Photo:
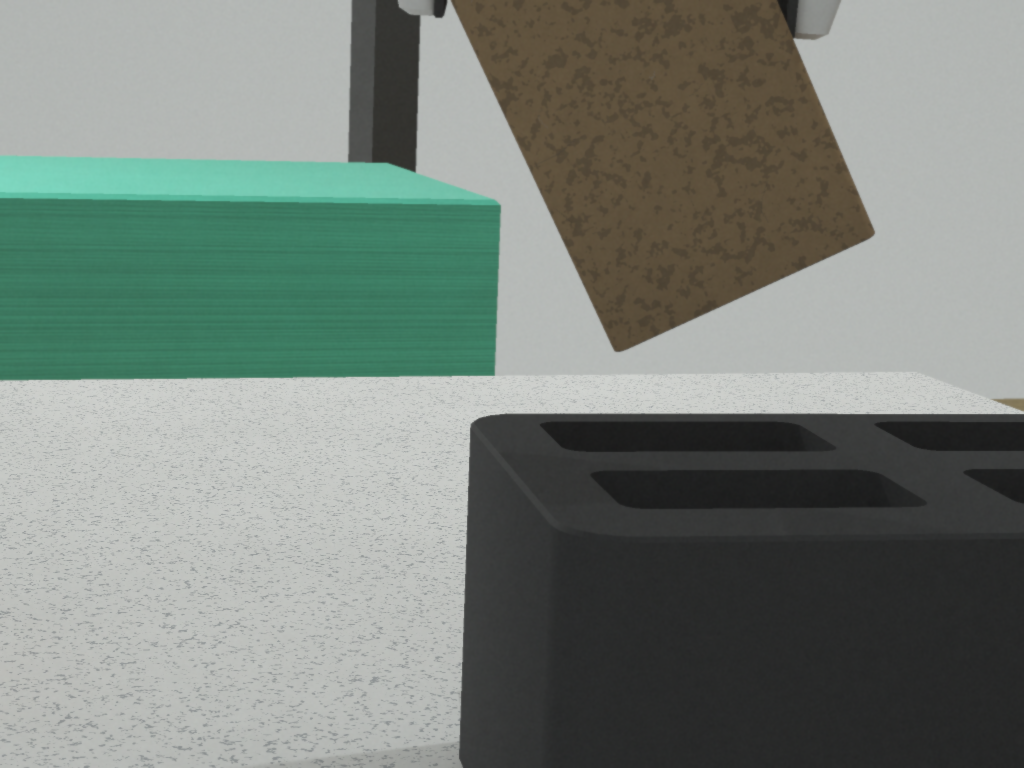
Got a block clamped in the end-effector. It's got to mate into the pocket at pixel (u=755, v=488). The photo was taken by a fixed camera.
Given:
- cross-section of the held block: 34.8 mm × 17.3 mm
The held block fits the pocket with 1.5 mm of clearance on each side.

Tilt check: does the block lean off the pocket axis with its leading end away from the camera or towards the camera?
away

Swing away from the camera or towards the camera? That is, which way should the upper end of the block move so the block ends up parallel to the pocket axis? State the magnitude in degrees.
9° away

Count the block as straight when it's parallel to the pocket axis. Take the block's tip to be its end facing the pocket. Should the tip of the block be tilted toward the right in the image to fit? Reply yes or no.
no

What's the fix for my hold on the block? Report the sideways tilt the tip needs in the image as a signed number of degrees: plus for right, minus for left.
-26°

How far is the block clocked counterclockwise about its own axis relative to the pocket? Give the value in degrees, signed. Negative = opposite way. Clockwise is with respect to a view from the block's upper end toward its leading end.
-10

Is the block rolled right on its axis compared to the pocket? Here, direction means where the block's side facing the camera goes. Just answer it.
no

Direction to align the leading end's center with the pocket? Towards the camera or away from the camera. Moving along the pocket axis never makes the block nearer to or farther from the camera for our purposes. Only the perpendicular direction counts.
towards

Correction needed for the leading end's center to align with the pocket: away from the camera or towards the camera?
towards

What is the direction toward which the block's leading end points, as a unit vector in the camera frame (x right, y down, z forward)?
[0.42, 0.87, 0.24]

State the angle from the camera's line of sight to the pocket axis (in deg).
77

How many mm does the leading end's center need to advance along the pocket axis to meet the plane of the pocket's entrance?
23.5 mm

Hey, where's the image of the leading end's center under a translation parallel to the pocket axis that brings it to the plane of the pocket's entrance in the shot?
(726, 463)

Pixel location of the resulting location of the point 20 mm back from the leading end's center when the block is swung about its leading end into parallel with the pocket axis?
(745, 120)

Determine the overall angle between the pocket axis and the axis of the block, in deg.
28
